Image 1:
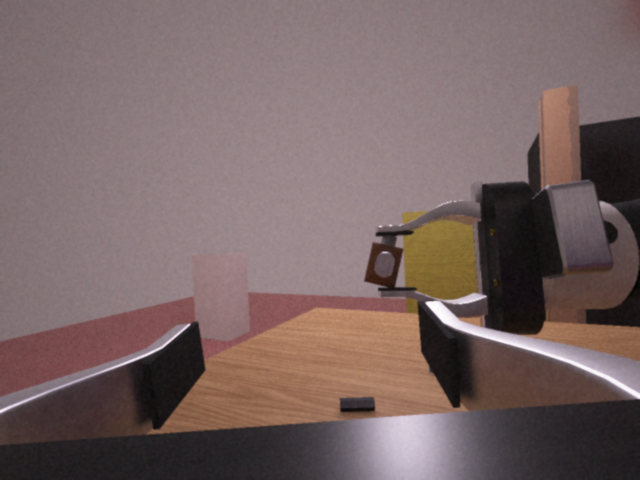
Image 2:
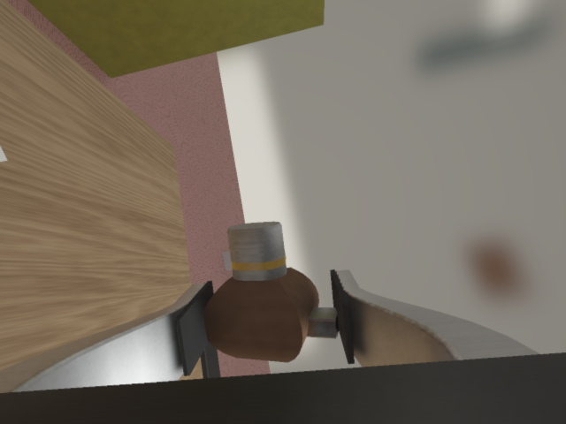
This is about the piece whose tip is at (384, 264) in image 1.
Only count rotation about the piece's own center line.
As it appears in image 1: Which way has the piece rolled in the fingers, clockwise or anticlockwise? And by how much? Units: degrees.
15.1° clockwise
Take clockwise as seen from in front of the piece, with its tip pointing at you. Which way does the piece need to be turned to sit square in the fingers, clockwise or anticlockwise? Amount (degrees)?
15.1° anticlockwise
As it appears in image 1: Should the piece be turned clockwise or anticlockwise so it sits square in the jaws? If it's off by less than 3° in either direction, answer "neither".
anticlockwise
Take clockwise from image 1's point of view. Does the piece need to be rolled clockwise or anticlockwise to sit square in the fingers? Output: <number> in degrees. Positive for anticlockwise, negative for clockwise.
15.1
